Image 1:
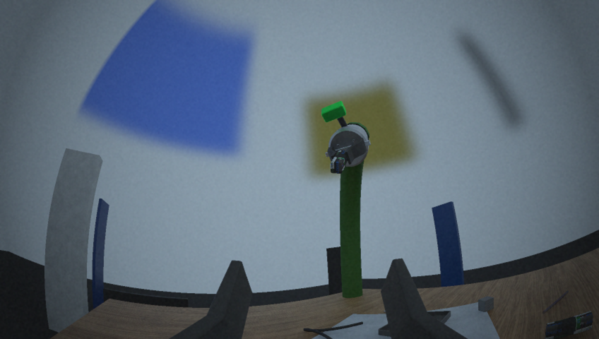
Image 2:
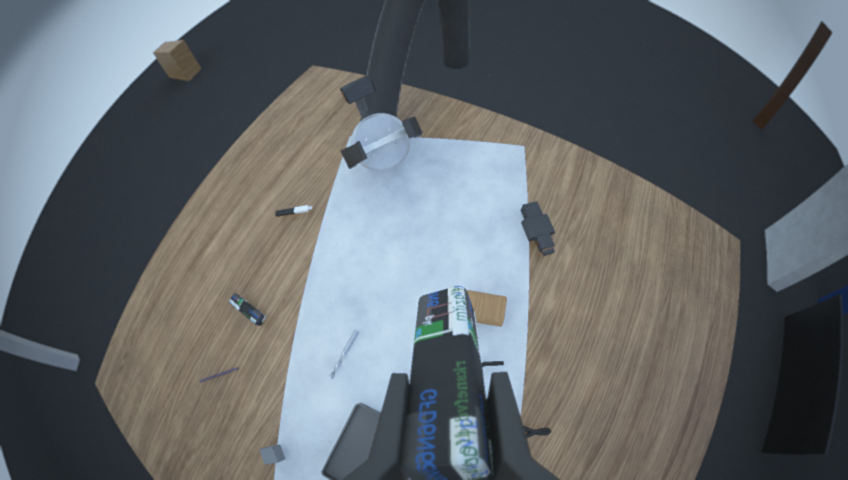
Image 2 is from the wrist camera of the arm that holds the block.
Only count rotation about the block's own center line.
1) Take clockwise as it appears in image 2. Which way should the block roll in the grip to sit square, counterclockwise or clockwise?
Clockwise
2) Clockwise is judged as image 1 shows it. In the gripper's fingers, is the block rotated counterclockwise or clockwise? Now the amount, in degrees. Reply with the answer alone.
Clockwise, 18.0°
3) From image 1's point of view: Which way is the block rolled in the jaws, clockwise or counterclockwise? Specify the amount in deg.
Clockwise, 18.0°
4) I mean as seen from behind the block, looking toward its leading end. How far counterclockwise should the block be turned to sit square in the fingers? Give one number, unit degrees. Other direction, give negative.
-18.0
